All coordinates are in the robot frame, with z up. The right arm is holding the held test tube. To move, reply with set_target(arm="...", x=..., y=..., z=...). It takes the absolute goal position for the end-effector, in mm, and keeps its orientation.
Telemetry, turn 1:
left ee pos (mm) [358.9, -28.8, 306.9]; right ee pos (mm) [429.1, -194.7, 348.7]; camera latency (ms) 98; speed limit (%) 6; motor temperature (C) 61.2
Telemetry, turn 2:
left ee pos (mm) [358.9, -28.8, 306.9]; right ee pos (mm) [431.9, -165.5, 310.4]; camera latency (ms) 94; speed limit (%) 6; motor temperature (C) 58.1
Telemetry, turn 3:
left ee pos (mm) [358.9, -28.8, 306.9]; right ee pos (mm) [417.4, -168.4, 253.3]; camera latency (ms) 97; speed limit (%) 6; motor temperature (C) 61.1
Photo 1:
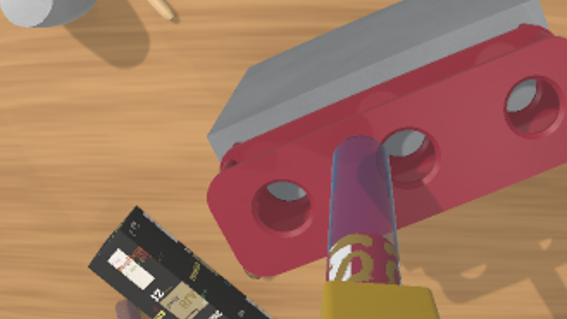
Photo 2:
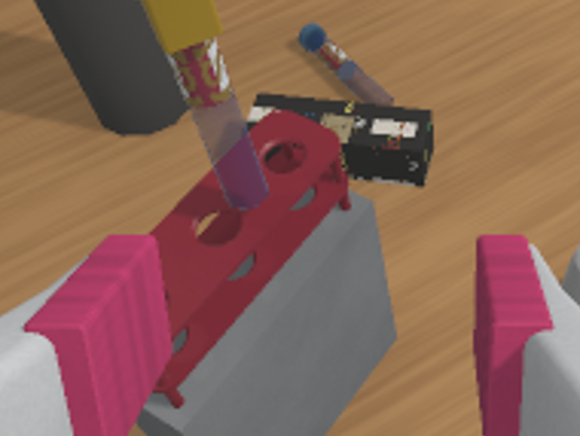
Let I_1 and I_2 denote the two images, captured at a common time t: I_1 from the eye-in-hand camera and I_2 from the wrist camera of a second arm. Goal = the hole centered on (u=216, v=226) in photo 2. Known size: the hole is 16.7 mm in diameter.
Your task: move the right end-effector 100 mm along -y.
set_target(arm="right", x=417.4, y=-268.4, z=253.3)
